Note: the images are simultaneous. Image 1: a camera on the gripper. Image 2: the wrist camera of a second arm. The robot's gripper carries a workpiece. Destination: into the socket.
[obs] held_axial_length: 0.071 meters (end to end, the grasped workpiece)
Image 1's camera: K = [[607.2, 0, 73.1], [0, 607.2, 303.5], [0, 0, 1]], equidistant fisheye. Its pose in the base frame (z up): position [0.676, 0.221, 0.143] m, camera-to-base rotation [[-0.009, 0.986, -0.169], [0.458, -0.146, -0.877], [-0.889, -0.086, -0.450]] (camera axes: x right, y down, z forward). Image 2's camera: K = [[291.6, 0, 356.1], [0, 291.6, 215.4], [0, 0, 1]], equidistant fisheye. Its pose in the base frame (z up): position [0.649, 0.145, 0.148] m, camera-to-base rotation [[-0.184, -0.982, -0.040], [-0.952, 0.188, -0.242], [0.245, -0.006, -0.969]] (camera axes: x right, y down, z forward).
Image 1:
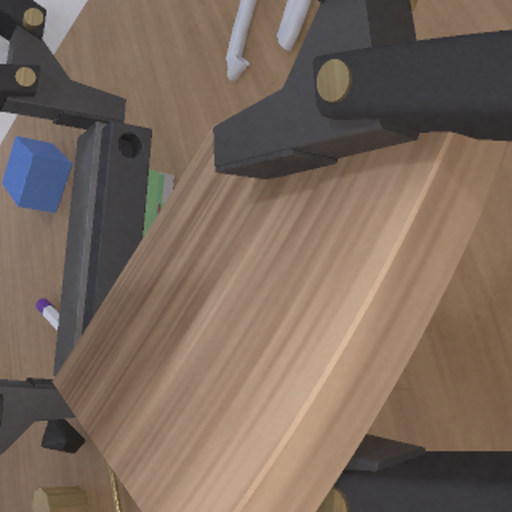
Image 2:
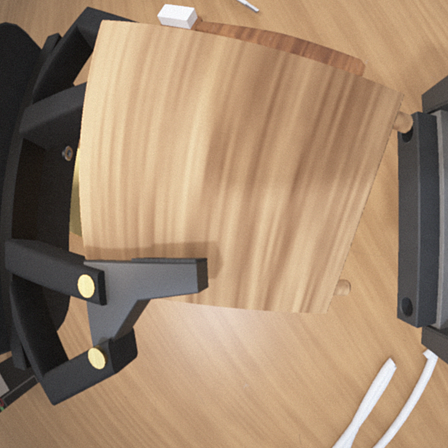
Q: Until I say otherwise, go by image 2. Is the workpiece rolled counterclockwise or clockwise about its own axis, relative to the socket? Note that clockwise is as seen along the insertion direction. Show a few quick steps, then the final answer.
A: Across its leading end, its midline runs from [345, 293] to [411, 115]
Matched to the socket, that would run from [362, 313] to [388, 119]
So it's rolled about 25° clockwise
So: Clockwise
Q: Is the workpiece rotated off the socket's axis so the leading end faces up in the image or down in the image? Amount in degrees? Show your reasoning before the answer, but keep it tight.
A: Leading end at [376, 213]
50 mm back along its center line: [170, 176]
If it were straight, that would be at [167, 213]
The difference has a component of 36.1 px up in the image
At about 4.72 px/mm, that's 36.1 / 4.72 = 7.6 mm
Its rear end leans asin(7.6 / 50) = 9° that way, so its leading end points down in the image
So: Down, 9°
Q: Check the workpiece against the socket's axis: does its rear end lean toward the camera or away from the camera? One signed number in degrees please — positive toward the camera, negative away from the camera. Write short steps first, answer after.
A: If it were straight, the workpiece would be seen about 60° from end-on
It's seen about 60° from end-on
Its rear end leans 60 - 60 = 0°
So: 0
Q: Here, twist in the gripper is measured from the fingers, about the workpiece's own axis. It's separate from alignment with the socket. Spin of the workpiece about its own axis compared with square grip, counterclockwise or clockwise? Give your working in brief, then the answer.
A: Across its leading end, its midline runs from [345, 293] to [411, 115]
Square in the fingers, that would run from [367, 315] to [382, 122]
So it's rolled about 32° clockwise
So: Clockwise
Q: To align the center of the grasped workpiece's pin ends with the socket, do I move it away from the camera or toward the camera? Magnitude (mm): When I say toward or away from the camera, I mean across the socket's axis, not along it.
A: Toward, 2.0 mm
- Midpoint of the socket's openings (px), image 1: [120, 252]
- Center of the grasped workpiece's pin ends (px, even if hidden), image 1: [143, 259]
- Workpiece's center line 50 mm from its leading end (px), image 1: [276, 301]
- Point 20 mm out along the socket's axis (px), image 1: [157, 245]
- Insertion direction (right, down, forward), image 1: [-0.26, -0.02, 0.97]
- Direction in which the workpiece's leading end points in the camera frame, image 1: [-0.23, -0.17, 0.96]
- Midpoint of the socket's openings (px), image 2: [407, 220]
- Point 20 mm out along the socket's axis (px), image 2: [337, 220]
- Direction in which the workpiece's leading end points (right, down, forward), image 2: [0.89, 0.15, 0.44]
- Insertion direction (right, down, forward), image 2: [0.90, 0.00, 0.44]
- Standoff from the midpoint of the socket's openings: 8.6 mm
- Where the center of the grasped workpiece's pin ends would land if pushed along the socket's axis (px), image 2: [403, 213]
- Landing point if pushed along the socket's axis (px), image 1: [129, 261]
